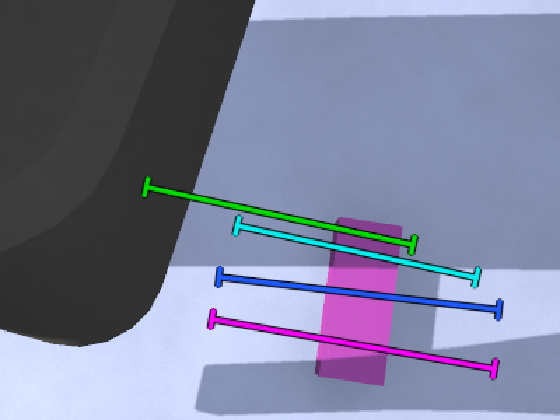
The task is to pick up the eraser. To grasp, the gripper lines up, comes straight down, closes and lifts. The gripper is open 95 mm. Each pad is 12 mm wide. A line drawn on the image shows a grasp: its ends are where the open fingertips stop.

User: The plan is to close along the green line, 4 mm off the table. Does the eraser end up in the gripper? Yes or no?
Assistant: No
